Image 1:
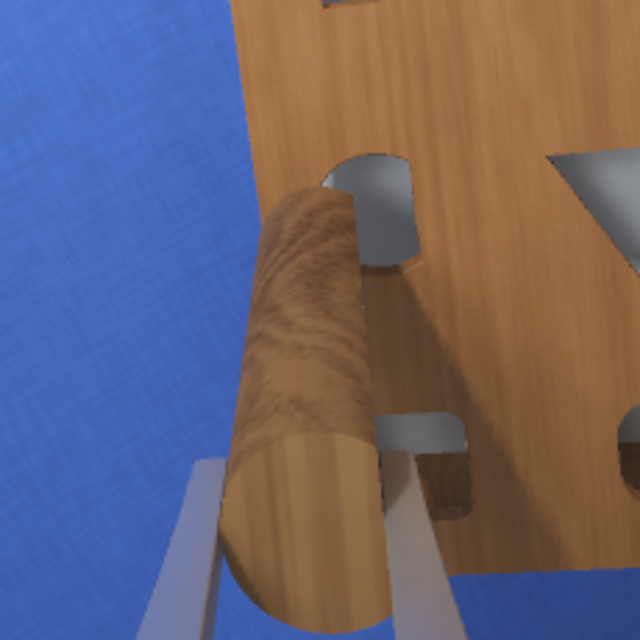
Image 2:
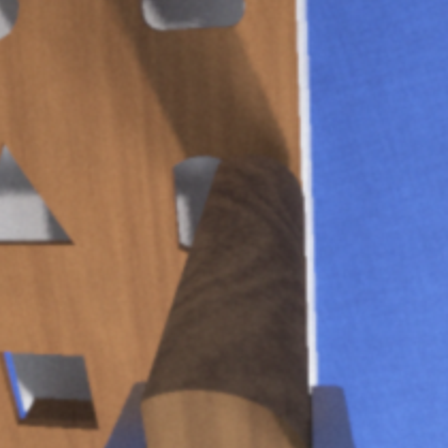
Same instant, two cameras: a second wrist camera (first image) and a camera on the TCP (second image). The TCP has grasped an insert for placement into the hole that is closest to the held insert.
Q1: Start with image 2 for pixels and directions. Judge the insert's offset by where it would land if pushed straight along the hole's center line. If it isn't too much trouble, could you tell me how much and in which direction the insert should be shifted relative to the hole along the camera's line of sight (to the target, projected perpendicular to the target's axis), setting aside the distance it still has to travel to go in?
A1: 7.0 mm away from the camera
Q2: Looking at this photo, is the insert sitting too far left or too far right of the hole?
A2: It's sitting too far right.
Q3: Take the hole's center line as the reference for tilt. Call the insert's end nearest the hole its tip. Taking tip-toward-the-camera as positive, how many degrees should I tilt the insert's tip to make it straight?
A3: -3 degrees
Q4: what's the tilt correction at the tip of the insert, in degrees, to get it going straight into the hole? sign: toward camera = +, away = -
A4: -3°
